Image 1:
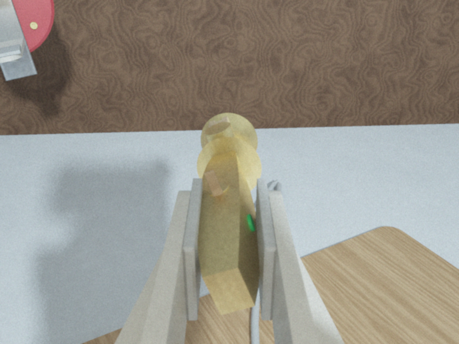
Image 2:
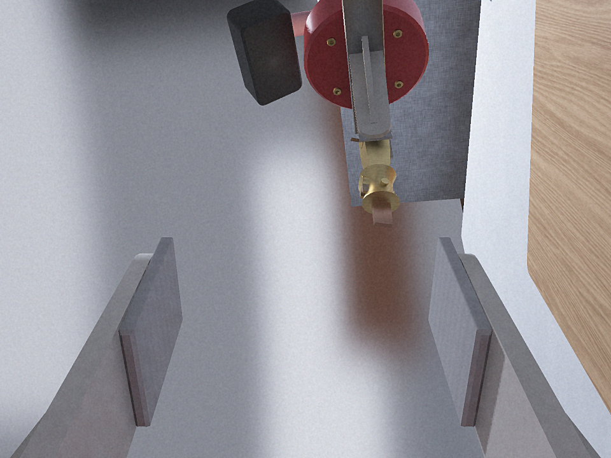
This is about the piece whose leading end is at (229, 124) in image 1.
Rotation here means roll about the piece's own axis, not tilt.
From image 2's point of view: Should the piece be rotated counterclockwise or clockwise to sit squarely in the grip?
Counterclockwise
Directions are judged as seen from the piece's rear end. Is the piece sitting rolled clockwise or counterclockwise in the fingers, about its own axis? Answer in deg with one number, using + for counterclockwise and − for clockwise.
20
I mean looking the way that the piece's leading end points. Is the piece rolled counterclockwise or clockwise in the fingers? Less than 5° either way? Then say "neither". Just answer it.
Counterclockwise
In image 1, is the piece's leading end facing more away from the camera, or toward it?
Away
